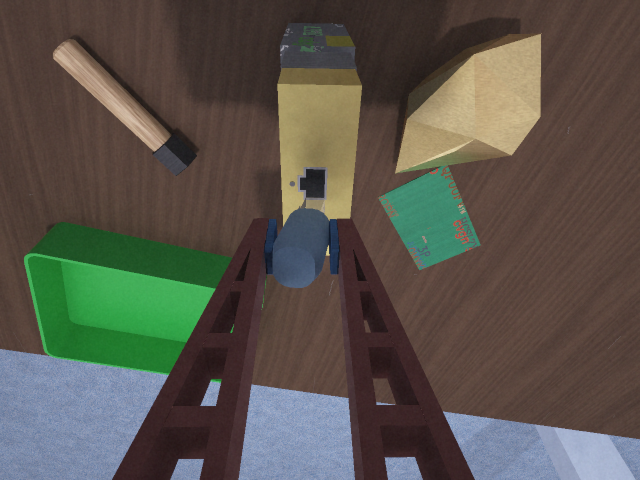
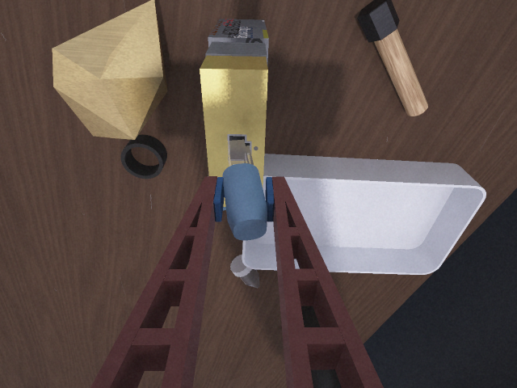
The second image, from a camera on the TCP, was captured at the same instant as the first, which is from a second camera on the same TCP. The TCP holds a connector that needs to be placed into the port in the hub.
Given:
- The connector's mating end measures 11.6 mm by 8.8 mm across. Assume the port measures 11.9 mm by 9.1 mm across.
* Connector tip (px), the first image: (315, 212)
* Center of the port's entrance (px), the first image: (315, 183)
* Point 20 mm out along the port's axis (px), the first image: (315, 213)
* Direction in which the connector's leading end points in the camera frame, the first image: [0.14, -0.41, 0.90]
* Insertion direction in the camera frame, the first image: [-0.01, -0.60, 0.80]
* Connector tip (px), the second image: (236, 150)
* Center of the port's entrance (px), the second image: (237, 147)
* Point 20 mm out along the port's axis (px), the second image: (235, 172)
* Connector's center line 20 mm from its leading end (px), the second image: (242, 186)
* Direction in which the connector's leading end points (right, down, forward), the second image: [-0.16, -0.74, 0.65]
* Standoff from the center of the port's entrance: 11.8 mm
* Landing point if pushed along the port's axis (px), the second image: (237, 137)
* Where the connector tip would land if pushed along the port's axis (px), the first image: (315, 195)
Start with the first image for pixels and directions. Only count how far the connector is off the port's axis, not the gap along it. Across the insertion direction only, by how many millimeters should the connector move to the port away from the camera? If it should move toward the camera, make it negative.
-5.0 mm
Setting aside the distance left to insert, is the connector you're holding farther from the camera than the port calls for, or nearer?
Farther
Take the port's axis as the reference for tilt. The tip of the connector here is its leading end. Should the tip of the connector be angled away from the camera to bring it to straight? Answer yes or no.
no
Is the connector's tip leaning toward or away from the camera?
It's leaning away from the camera.
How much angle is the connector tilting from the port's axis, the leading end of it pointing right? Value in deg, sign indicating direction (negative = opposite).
8
